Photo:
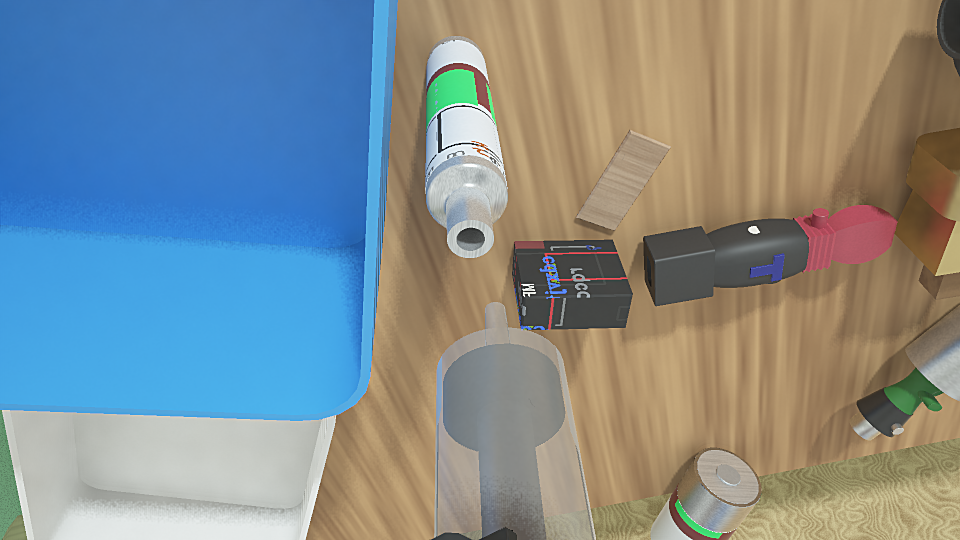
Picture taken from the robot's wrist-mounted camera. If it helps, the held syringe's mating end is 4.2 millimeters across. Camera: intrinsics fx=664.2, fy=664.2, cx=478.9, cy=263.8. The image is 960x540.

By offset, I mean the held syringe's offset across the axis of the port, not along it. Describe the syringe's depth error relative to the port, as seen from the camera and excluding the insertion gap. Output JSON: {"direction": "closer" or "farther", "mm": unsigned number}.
{"direction": "closer", "mm": 2.8}
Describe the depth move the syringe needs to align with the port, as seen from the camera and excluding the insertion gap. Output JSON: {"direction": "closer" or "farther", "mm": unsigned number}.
{"direction": "farther", "mm": 2.8}
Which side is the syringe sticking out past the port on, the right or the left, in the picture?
right
